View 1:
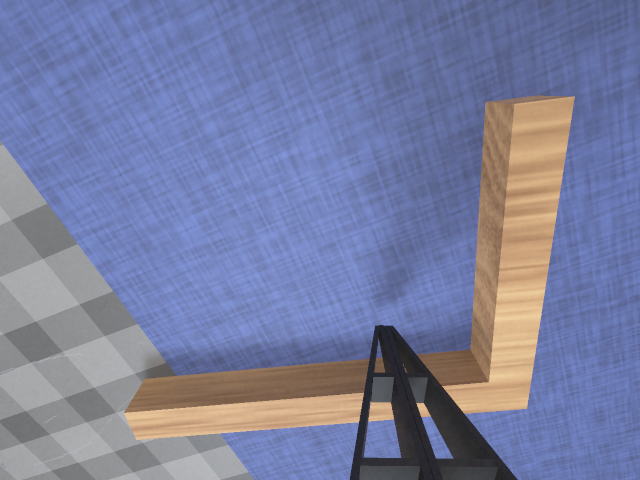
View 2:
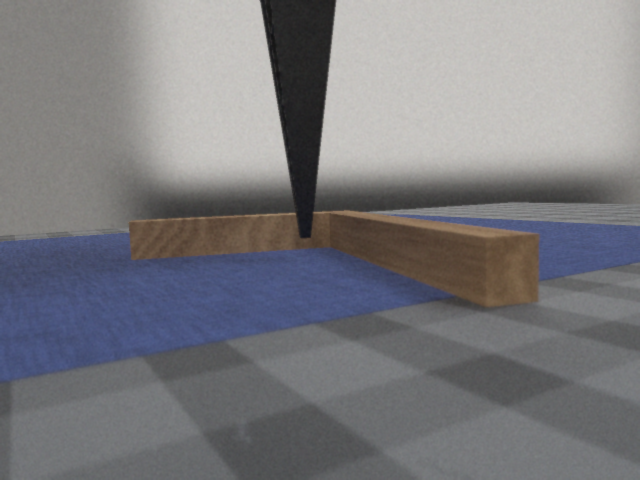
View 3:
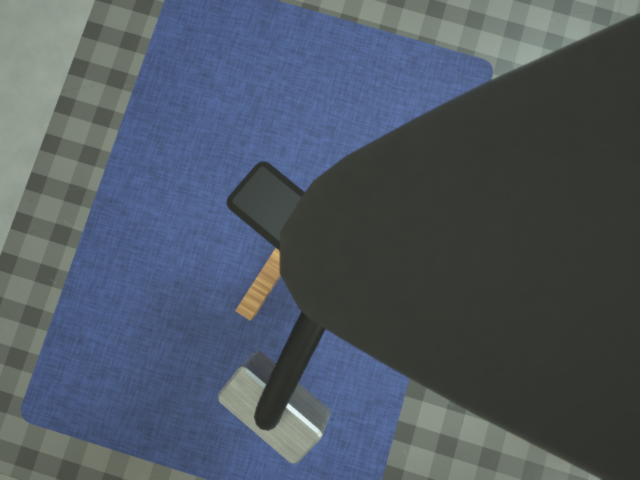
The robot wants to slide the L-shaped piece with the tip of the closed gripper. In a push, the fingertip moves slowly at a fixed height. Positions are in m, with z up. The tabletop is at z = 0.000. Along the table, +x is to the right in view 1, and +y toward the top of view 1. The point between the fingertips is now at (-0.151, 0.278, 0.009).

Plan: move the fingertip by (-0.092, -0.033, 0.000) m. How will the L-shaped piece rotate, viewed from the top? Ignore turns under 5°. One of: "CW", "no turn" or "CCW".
no turn

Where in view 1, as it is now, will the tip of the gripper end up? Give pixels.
(147, 396)
